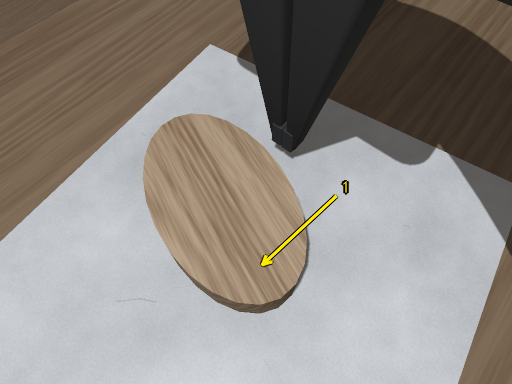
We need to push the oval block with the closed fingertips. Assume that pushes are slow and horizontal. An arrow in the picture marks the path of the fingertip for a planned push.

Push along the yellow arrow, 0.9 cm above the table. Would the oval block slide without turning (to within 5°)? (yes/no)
no
